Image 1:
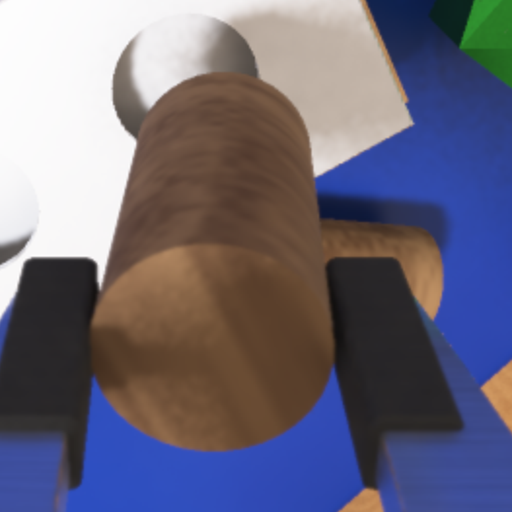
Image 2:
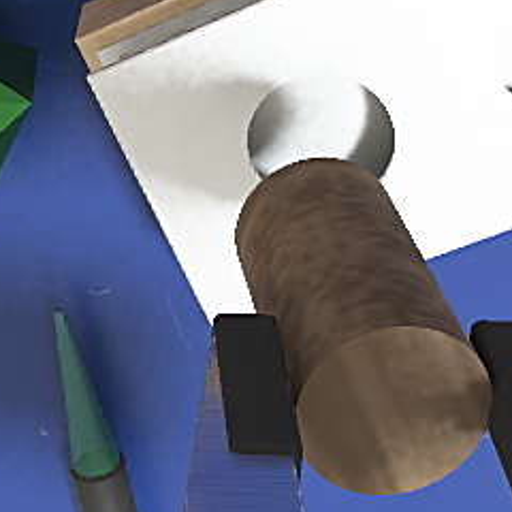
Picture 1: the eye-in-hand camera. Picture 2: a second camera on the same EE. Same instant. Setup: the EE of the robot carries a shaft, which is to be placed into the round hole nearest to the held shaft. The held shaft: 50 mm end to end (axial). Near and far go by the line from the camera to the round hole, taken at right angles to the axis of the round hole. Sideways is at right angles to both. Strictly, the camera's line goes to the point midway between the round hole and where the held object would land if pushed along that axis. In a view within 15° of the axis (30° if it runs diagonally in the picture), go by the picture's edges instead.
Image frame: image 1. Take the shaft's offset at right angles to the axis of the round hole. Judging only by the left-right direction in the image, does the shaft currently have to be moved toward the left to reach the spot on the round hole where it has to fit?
Yes

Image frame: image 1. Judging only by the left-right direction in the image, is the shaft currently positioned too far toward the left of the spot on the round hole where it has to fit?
No

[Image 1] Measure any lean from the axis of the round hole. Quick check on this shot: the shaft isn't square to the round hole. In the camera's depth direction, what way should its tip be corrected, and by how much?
Toward the camera, 4.9°

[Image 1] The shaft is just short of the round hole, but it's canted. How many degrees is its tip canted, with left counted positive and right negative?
-10.5°

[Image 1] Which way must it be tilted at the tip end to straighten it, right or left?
left

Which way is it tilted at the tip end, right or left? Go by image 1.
right

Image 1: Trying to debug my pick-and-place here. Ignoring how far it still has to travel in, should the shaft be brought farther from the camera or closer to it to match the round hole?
Farther
